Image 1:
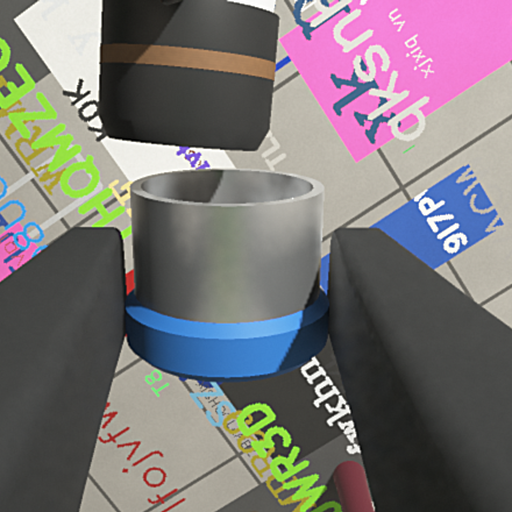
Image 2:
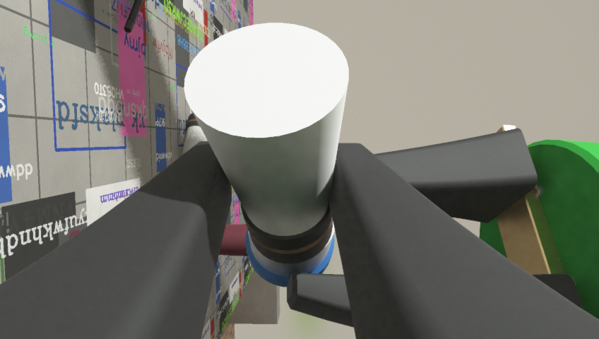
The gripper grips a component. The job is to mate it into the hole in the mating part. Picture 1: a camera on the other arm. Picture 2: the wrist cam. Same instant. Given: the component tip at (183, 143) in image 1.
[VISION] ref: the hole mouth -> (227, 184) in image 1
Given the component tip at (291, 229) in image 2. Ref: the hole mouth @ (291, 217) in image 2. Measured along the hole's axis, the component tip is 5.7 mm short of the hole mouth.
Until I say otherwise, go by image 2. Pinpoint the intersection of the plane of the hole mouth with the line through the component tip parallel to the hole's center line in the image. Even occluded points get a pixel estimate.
(291, 236)
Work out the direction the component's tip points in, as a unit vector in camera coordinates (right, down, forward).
[0.06, 0.57, 0.82]
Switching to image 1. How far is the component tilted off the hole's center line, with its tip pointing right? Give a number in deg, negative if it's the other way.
-5
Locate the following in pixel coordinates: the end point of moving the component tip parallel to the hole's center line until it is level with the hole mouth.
(184, 184)
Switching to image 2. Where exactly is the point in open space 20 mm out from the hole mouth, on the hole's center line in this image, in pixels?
(293, 186)
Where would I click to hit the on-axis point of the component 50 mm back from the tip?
(271, 108)
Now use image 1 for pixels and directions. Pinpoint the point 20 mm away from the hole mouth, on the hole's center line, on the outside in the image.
(227, 34)
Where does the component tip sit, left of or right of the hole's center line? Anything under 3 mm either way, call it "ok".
left
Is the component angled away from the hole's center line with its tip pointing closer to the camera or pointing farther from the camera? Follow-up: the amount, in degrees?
closer, 6°
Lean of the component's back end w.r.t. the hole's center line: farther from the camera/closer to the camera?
farther
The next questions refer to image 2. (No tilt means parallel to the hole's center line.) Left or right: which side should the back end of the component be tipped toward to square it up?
Right
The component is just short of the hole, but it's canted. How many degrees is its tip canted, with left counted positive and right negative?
-6°
